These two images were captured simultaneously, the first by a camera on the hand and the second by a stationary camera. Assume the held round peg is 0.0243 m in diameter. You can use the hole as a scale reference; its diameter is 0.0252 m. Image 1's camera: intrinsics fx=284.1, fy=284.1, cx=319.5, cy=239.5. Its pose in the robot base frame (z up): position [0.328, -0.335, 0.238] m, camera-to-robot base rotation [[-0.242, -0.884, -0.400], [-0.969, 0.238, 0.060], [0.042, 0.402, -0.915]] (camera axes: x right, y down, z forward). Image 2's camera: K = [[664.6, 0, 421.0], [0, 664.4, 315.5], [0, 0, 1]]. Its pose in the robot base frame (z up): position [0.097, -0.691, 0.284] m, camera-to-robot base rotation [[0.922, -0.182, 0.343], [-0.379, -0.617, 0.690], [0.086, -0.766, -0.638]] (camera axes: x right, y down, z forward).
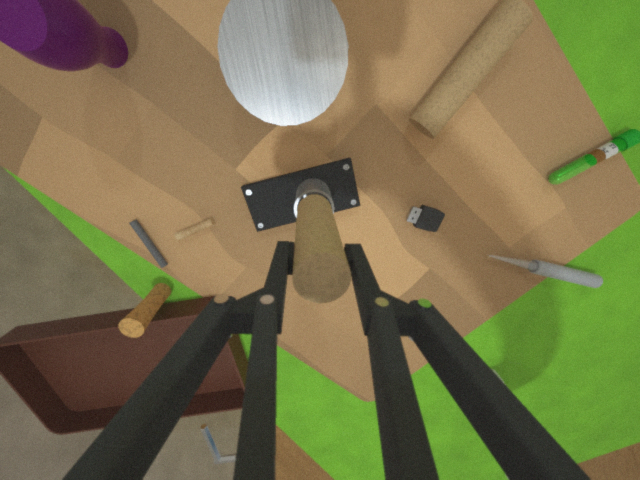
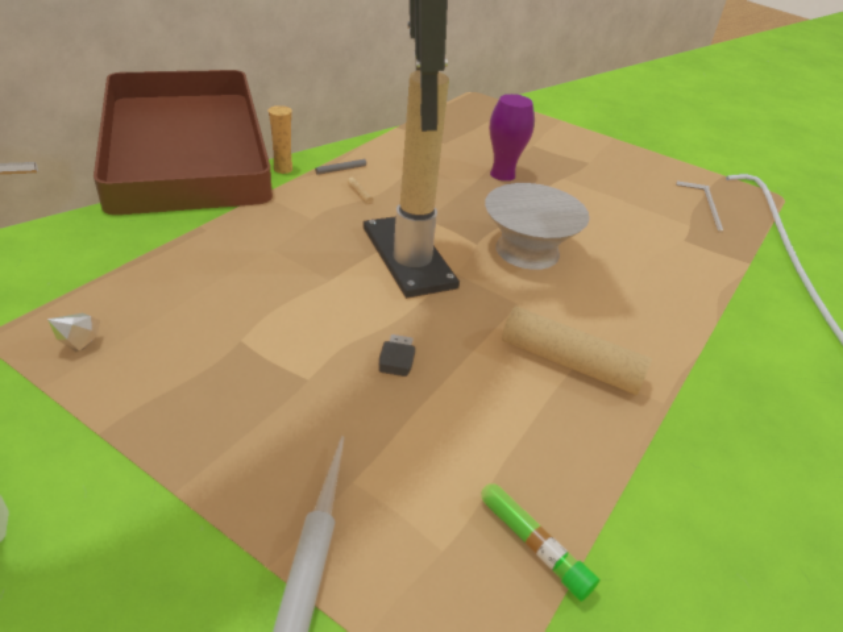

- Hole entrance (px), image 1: (314,209)
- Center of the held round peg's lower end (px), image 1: (314,211)
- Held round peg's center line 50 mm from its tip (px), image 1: (317,240)
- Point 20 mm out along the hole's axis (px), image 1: (315,218)
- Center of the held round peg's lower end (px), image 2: (417,205)
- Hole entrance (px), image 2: (417,210)
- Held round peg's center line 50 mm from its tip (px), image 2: (423,138)
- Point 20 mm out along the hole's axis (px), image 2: (419,184)
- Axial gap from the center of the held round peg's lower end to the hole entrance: 4 mm
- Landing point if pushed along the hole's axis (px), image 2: (416,210)
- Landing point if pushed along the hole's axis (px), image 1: (314,209)

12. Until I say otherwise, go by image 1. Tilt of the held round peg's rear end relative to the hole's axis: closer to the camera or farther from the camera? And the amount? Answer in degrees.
0 degrees

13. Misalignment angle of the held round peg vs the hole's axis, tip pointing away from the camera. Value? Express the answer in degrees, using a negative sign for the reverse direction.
0
